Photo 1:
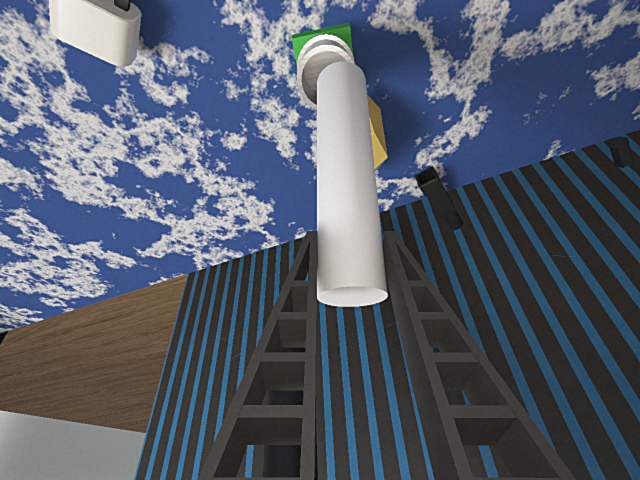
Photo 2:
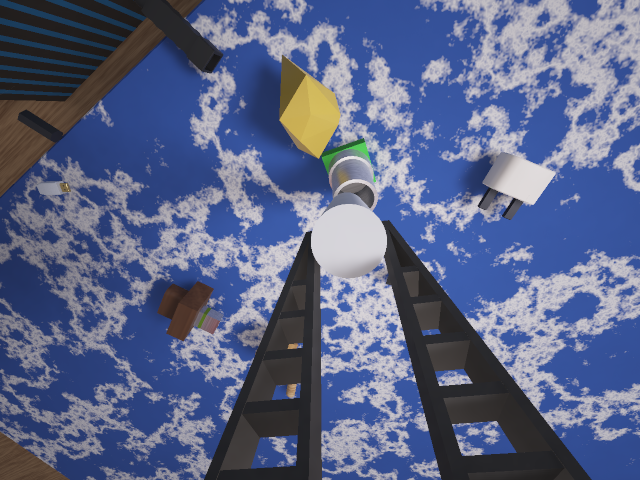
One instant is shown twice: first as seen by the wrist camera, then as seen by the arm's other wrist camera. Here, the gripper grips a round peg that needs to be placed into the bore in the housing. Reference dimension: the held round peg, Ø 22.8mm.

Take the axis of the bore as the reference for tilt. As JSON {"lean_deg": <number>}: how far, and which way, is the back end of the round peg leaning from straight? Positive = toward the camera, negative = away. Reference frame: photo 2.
{"lean_deg": 27}
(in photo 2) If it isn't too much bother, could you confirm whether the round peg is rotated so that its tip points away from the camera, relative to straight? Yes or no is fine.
Yes
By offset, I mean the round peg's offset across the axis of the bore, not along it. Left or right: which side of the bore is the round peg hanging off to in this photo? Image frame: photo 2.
left
